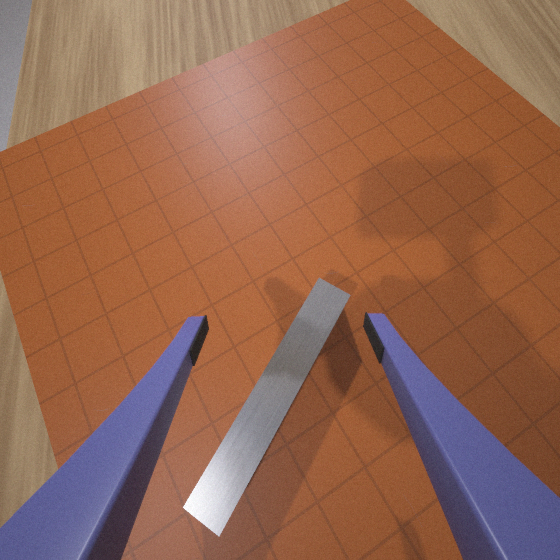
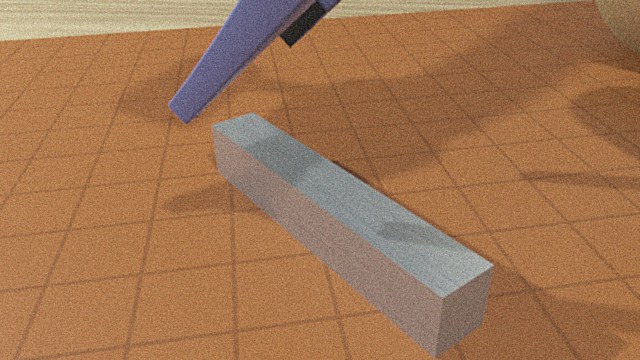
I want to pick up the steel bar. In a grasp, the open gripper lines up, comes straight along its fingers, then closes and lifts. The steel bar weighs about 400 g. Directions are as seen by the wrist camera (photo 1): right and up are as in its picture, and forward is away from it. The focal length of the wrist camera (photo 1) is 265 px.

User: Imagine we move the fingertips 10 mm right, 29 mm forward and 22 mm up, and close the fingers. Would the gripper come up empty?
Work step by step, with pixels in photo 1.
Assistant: Open fingertips: (243, 270) and (365, 268)
Their height above the table: 33 mm
Way in: clear.
Between the pads: nothing. They close 12 mm to the side of it.
Answer: Yes

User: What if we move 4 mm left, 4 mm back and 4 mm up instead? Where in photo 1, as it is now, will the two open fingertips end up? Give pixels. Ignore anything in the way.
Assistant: (194, 311) and (356, 309)

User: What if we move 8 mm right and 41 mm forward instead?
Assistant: (242, 310) and (355, 308)

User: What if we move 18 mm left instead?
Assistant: (162, 321) and (317, 319)

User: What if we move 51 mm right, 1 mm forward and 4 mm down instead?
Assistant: (333, 330) and (488, 328)
